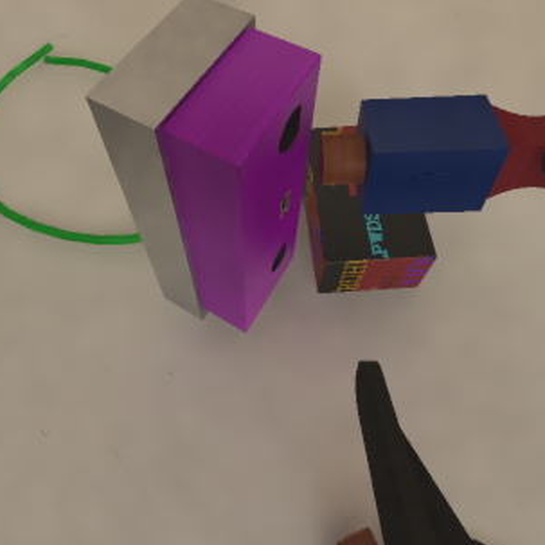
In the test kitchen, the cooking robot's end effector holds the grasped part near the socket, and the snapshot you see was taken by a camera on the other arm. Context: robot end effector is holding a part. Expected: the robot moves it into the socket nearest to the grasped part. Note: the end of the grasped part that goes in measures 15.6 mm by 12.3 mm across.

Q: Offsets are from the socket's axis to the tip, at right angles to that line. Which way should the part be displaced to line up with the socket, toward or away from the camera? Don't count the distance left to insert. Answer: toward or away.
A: away
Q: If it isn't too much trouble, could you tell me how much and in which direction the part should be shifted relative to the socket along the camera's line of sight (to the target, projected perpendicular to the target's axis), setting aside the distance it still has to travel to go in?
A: 3 mm away from the camera
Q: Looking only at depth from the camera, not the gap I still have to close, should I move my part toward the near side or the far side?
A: Toward the far side.
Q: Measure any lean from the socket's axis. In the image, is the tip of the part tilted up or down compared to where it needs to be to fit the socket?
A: down
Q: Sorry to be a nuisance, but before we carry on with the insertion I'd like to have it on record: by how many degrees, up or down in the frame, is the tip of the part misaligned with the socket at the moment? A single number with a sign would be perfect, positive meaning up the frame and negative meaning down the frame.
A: -26°
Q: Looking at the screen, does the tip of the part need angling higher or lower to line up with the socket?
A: Higher
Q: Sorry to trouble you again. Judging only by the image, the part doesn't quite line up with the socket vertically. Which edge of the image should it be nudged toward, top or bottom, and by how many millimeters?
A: Top, 5 mm
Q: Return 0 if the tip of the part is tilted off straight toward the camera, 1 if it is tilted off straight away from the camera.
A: 0
